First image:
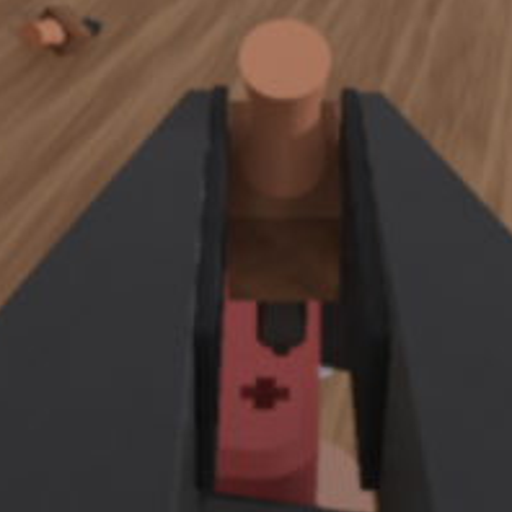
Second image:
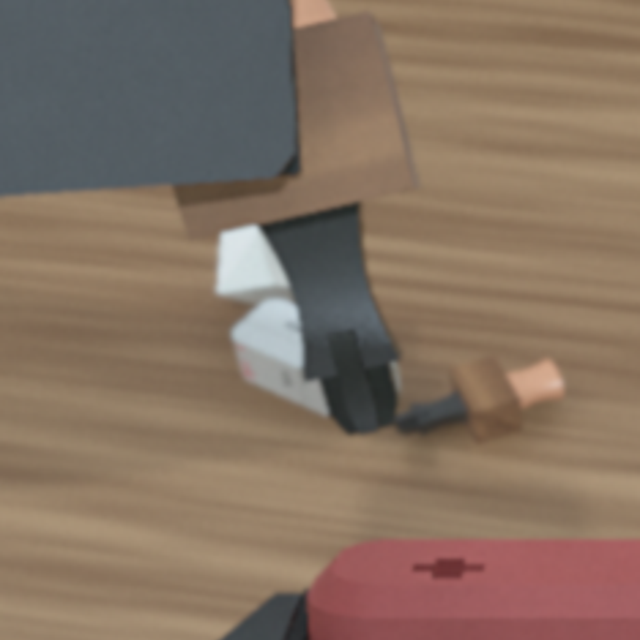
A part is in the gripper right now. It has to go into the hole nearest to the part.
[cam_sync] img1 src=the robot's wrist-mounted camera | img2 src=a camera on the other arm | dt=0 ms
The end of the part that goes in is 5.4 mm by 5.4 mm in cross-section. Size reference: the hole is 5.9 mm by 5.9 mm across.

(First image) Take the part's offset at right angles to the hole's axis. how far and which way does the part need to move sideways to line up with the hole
2 mm left

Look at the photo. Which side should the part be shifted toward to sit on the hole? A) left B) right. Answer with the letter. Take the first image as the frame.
A

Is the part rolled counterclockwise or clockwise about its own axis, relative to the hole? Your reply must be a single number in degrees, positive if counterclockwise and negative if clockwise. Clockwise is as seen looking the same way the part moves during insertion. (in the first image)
+2

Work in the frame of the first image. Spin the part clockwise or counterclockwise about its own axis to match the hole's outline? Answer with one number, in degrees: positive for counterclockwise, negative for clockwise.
-2

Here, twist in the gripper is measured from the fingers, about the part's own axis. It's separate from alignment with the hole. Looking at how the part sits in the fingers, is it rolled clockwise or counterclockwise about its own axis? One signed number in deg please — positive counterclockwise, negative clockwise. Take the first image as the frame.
0

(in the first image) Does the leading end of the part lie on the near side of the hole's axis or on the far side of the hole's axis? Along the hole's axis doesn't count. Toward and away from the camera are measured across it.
near side

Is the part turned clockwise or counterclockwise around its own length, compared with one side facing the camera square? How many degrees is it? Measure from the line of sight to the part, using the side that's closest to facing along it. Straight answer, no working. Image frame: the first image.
0 deg

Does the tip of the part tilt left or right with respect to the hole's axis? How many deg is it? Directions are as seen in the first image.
right, 1 deg

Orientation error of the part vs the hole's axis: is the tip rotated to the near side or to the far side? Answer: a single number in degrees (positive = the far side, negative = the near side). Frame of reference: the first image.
+13

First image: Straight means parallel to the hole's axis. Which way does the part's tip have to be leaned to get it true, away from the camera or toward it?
Toward
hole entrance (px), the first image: [264, 393]
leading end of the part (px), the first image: [281, 343]
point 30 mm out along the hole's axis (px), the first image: [268, 174]
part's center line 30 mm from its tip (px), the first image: [283, 140]
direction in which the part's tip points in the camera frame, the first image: [-0.02, 0.74, 0.67]
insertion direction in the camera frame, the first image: [-0.03, 0.87, 0.48]
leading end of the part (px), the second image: [371, 429]
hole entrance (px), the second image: [448, 568]
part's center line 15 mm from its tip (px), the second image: [316, 233]
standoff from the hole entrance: 12 mm
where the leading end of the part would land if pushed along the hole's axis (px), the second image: [378, 574]
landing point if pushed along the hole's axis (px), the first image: [279, 426]

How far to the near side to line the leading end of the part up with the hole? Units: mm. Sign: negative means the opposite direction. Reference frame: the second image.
-1

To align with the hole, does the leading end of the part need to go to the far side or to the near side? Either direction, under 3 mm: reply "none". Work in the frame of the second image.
none
